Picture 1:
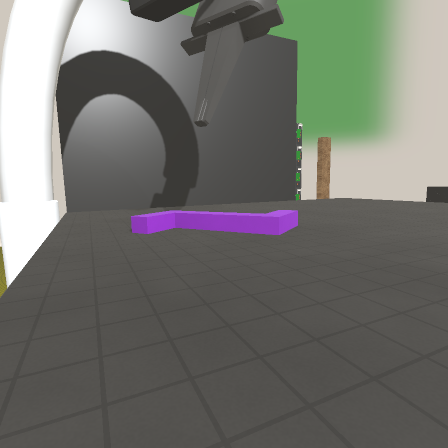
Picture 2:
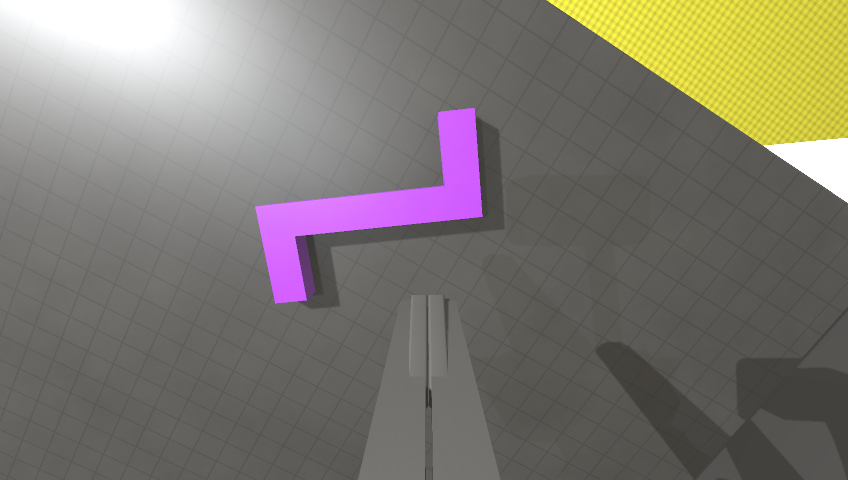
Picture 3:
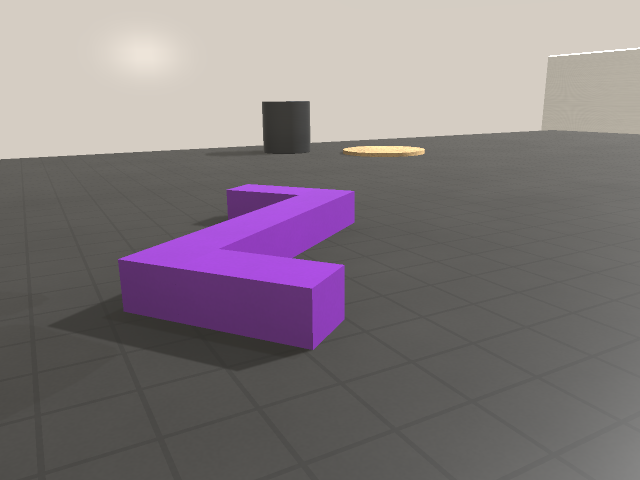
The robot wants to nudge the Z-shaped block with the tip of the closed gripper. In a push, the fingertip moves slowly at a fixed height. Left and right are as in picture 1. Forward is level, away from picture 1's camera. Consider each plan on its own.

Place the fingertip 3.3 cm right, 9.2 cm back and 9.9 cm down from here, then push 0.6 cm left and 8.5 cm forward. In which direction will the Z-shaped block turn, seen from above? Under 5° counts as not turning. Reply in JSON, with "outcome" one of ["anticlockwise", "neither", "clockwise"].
{"outcome": "anticlockwise"}

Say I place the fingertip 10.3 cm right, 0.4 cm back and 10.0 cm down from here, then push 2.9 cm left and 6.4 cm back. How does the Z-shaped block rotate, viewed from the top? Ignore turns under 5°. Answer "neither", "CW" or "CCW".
CW

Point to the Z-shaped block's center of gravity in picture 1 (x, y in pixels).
(218, 221)
